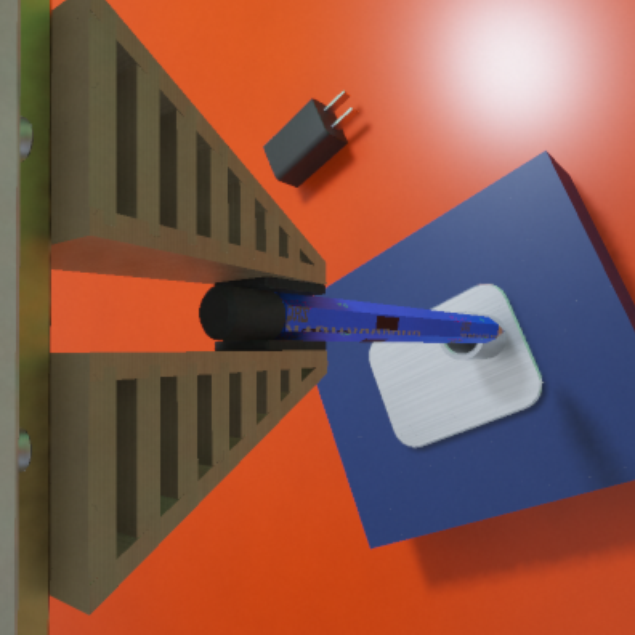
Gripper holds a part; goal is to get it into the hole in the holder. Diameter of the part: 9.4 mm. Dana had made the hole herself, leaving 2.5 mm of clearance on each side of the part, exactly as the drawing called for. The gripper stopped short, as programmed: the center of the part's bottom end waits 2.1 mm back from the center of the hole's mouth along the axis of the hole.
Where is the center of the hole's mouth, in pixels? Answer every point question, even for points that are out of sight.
(460, 335)
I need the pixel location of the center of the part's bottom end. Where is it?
(503, 331)
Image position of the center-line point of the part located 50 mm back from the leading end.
(444, 327)
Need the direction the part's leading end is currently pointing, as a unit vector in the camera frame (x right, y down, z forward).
[0.58, 0.01, 0.82]
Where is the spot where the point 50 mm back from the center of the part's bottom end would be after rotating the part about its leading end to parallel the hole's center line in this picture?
(444, 327)
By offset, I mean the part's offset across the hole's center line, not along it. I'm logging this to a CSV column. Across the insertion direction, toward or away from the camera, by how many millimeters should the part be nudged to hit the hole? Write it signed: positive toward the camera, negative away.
-18
